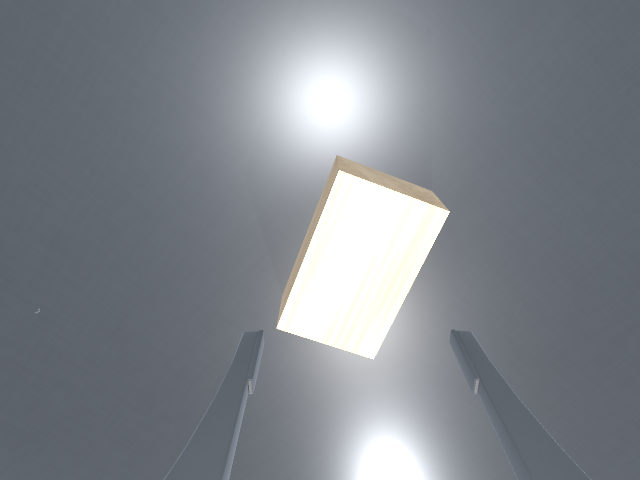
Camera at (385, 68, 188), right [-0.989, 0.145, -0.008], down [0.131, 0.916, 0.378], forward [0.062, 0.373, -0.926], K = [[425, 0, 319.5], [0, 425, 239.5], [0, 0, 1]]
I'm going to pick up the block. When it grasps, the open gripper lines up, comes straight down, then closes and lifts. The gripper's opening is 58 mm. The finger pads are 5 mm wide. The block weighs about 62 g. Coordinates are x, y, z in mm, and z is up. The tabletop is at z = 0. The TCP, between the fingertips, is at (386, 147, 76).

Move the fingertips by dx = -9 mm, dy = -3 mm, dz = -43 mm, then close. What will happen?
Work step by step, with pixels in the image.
Open fingertips: (297, 264) and (442, 263)
Their height above the table: 33 mm
Way in: clear.
Between the pads: nothing. They close 4 mm short of it.
Answer: The fingers miss it, and close on air.

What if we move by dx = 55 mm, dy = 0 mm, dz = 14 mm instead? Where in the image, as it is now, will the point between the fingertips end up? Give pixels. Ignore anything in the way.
(172, 387)

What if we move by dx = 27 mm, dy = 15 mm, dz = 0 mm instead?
(281, 384)
